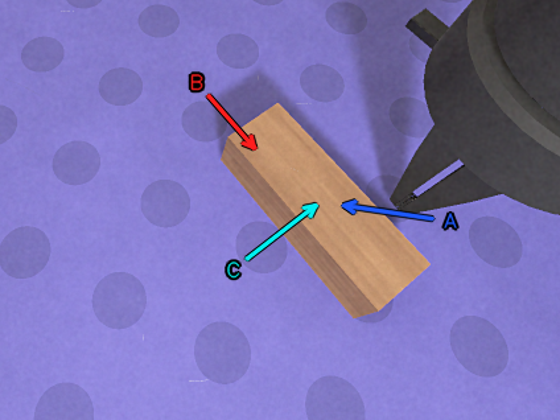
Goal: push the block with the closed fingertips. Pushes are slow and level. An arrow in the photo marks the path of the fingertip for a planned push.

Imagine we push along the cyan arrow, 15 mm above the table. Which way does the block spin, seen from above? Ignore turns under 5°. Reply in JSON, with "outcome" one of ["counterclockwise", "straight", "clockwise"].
{"outcome": "straight"}
